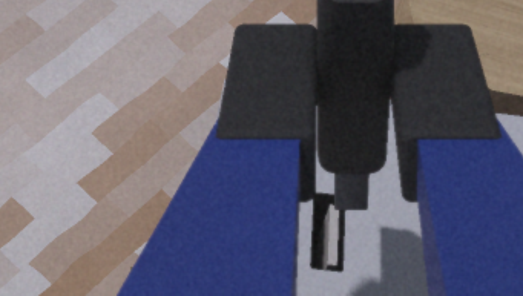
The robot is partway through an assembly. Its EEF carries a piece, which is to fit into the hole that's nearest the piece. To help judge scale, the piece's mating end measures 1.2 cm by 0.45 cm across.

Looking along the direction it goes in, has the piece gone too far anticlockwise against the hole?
Yes
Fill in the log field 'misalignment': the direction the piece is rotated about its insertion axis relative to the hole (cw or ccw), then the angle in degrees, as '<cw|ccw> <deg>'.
ccw 2.1
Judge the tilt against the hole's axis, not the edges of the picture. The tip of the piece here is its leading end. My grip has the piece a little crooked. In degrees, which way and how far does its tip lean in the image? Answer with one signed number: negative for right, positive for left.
-9.6°
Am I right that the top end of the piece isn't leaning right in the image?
Yes
